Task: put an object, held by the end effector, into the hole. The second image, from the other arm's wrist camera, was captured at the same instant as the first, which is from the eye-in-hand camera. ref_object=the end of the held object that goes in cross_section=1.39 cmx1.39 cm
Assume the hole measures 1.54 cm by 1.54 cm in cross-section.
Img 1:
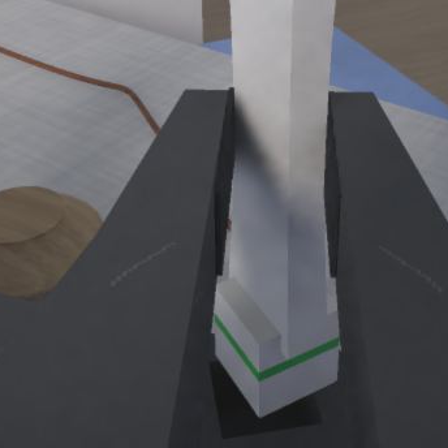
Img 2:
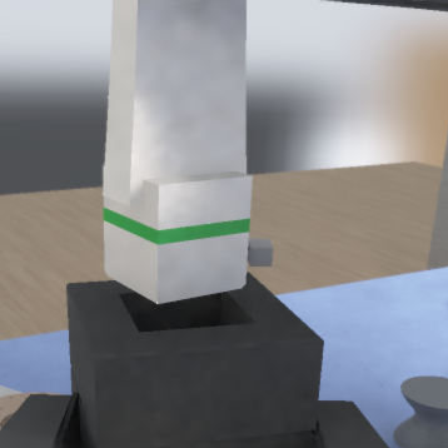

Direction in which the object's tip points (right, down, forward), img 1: [0.00, 0.90, 0.43]
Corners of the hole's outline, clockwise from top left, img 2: [118, 293], [221, 286], [256, 323], [139, 332]
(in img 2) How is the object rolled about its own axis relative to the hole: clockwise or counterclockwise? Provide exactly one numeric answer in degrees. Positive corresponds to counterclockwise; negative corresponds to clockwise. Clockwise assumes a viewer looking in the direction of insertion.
19
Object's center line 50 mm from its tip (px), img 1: [278, 88]
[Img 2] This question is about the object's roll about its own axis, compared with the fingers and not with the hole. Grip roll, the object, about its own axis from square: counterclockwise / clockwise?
Counterclockwise
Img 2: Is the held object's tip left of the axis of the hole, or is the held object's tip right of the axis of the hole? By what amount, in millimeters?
Left, 1.4 mm
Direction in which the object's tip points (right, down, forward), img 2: [-0.03, 0.91, 0.42]
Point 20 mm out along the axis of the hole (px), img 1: [263, 290]
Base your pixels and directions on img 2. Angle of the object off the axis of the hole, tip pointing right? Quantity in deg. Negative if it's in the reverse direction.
-1
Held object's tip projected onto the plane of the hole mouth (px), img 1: [275, 384]
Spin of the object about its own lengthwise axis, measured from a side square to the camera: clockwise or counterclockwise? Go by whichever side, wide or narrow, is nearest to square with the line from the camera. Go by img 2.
Counterclockwise
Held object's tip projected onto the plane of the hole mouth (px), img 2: [173, 303]
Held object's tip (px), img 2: [173, 282]
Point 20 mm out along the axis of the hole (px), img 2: [186, 156]
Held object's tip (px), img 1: [275, 370]
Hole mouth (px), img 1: [263, 391]
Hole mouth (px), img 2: [183, 307]
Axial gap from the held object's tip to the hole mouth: 3.0 mm
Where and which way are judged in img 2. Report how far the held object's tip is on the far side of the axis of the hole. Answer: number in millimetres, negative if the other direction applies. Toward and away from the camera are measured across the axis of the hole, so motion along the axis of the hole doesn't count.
1.8
